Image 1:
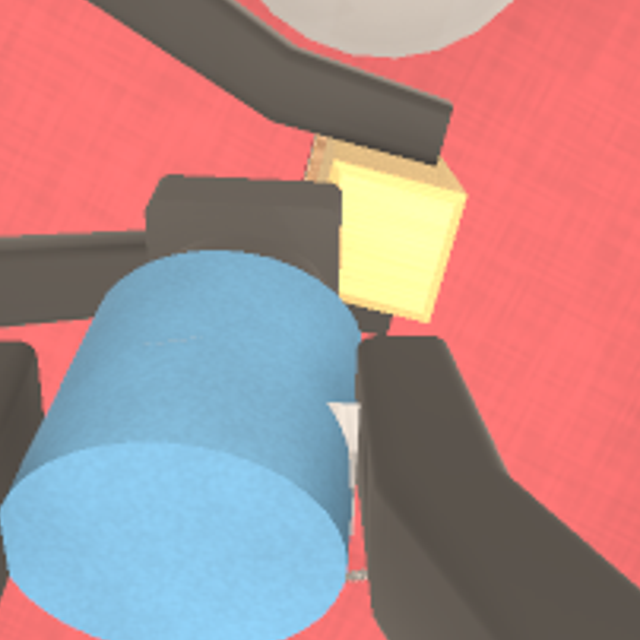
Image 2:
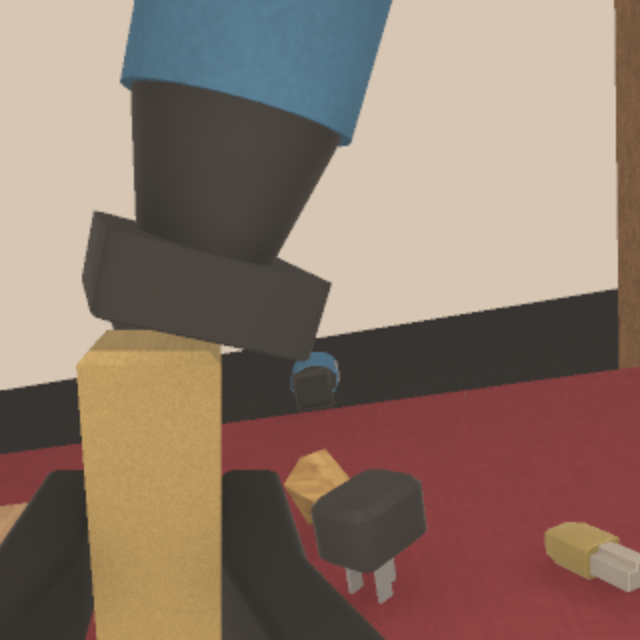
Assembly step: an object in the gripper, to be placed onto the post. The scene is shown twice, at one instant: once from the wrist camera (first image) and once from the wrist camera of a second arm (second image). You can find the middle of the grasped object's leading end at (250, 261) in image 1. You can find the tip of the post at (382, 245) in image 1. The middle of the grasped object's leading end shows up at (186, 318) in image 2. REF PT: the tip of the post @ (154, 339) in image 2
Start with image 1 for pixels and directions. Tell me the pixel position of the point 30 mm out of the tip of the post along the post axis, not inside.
(393, 299)
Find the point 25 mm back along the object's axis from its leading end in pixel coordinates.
(224, 356)
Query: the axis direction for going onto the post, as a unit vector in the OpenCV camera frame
[0.02, -0.29, 0.96]
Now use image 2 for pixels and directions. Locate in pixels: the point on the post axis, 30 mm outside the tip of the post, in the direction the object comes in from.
(146, 107)
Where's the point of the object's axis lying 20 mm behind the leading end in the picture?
(228, 138)
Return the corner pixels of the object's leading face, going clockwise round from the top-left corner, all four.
(80, 279), (255, 318), (313, 364), (90, 318)
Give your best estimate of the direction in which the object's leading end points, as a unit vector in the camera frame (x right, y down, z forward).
[-0.25, 0.90, 0.35]
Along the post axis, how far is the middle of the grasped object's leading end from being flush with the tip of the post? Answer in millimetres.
5.8 mm
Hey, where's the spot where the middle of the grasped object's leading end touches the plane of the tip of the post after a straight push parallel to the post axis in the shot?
(187, 366)
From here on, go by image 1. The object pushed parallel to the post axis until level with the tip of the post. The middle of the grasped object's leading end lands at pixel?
(253, 252)
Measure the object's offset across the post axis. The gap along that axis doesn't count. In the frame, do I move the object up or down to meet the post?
up
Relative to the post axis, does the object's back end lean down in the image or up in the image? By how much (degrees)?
14 deg down
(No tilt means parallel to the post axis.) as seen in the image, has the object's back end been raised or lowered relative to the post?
it's been lowered.
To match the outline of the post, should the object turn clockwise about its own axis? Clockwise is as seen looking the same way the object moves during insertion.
Yes
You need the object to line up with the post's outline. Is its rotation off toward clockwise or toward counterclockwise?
It's off toward counterclockwise.
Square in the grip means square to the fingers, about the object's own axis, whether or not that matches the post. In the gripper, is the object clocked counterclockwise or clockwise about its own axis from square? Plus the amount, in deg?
1 deg clockwise
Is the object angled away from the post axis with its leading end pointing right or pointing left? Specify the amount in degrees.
3 deg right
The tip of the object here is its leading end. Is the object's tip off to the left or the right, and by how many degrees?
The right, 3°
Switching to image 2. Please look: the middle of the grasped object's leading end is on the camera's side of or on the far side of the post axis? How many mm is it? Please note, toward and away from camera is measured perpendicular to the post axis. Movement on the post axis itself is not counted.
17.6 mm to the camera's side
